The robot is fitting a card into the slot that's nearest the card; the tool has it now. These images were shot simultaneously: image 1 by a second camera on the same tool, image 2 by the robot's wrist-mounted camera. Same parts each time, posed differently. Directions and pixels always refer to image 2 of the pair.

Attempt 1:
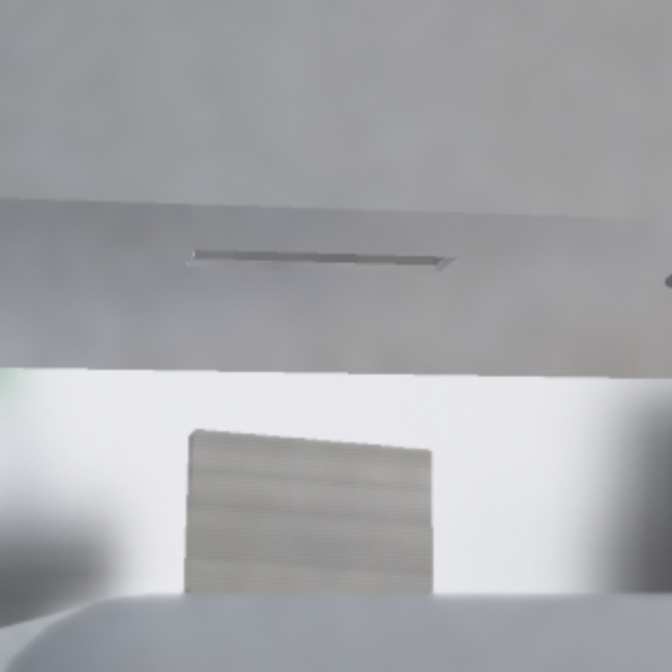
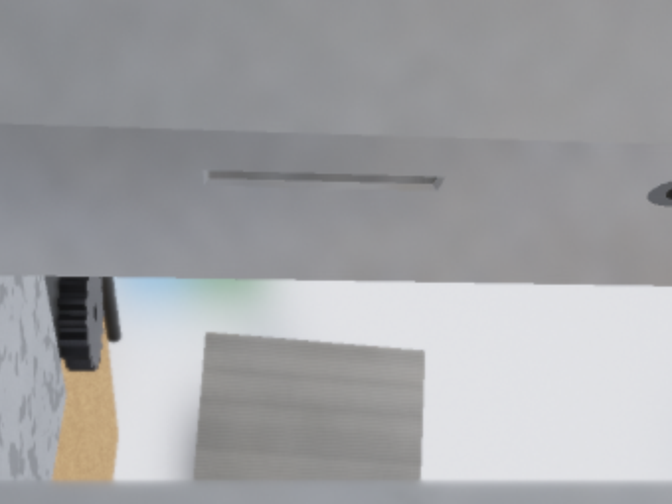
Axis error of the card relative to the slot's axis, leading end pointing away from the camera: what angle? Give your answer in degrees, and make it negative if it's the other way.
4

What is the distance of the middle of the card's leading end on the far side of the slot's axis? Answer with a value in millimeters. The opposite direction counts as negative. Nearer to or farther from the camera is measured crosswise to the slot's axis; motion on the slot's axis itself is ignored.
2

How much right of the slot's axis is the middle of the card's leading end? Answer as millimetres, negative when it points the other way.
-1

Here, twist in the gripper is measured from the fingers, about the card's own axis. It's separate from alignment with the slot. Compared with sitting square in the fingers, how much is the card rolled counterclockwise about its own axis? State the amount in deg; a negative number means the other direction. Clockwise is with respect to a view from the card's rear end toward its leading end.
-6
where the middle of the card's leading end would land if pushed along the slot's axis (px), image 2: [314, 189]
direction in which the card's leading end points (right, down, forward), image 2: [0.06, -0.98, 0.19]

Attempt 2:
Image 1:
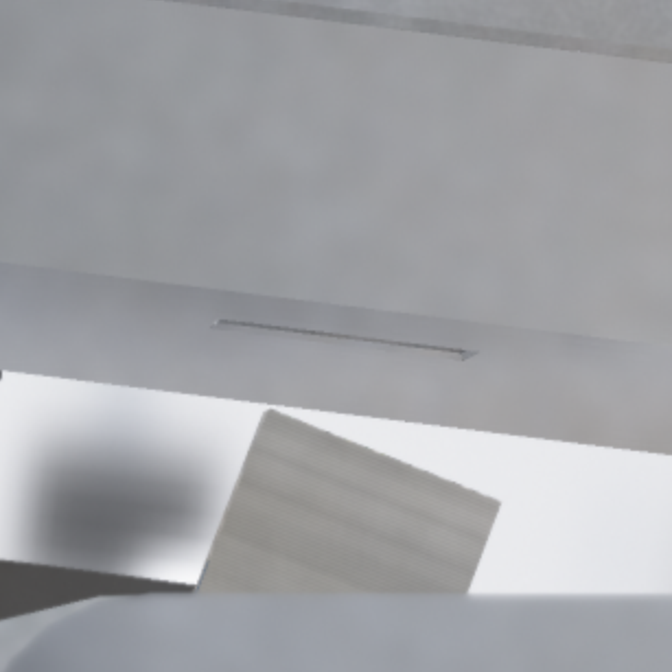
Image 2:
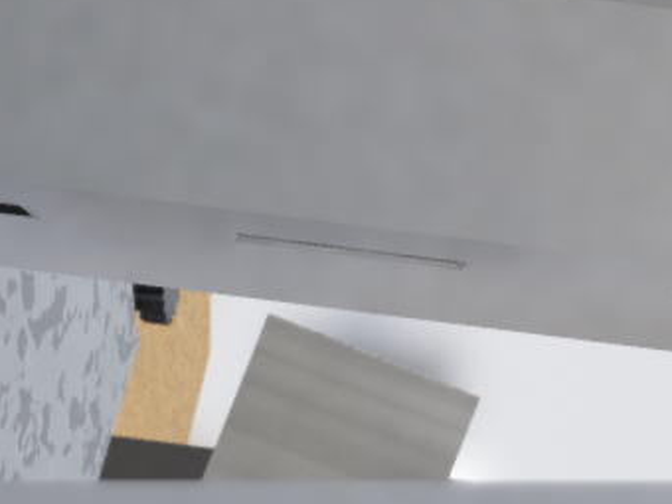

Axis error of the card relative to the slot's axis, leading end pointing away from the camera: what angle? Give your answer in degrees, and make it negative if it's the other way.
1

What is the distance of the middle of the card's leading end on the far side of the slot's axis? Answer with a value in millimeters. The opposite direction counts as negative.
-4

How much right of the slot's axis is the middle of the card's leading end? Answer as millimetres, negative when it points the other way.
4

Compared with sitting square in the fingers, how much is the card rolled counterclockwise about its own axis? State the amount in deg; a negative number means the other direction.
-2
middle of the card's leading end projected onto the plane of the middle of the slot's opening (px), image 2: [387, 248]
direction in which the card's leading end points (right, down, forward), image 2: [0.37, -0.93, 0.04]

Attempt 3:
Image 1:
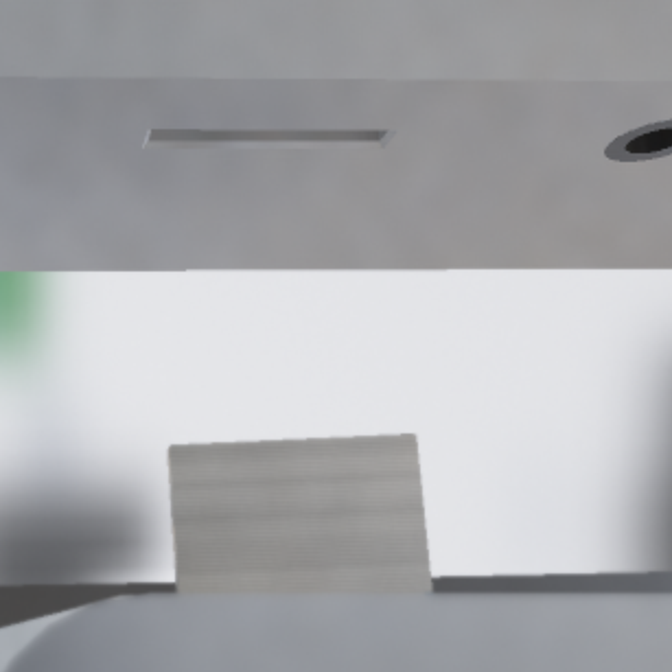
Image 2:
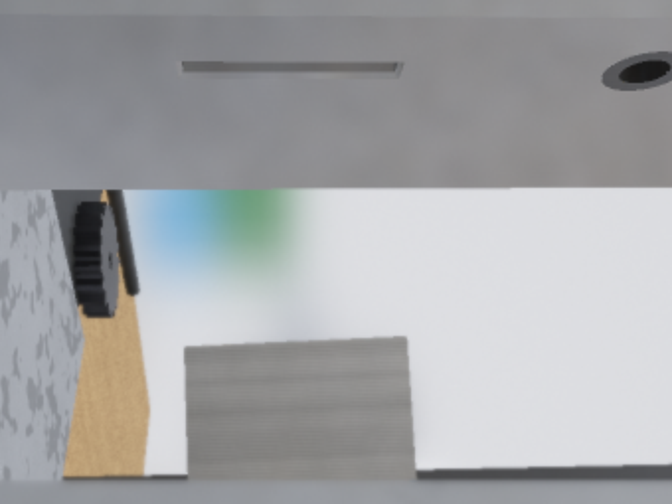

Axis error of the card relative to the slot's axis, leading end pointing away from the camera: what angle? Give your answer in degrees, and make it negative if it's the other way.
3

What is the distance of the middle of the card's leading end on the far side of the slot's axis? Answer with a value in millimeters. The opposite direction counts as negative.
-4

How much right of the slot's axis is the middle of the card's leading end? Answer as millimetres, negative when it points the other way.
0

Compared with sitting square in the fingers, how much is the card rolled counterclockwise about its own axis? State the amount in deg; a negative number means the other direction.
0
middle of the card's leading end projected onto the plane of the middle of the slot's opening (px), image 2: [289, 54]
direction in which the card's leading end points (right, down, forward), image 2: [-0.05, -0.99, 0.14]

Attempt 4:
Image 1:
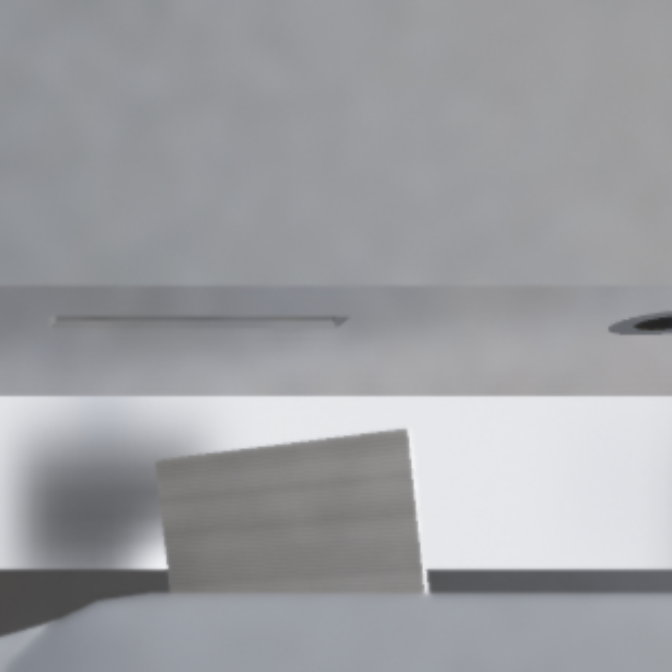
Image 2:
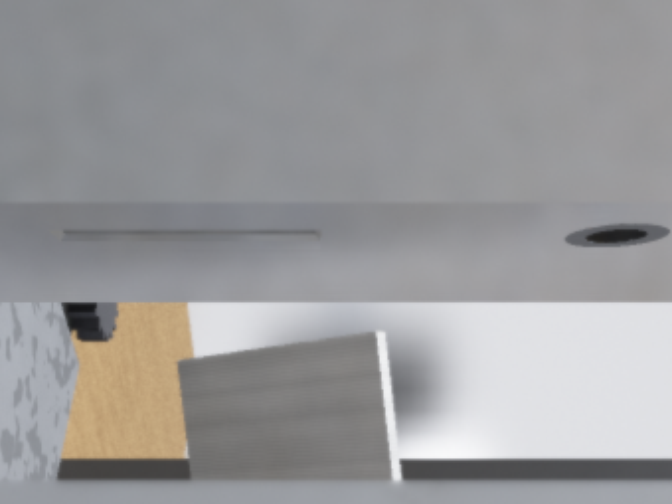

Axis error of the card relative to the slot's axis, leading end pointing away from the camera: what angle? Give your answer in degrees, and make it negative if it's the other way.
-3

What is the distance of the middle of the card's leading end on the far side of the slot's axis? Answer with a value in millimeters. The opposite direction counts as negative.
5

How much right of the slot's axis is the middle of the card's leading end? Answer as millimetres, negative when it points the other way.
9

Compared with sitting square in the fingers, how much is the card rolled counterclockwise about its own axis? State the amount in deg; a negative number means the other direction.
28
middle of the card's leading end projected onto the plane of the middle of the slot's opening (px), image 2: [275, 249]
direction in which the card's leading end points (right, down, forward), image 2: [-0.12, -0.99, -0.03]
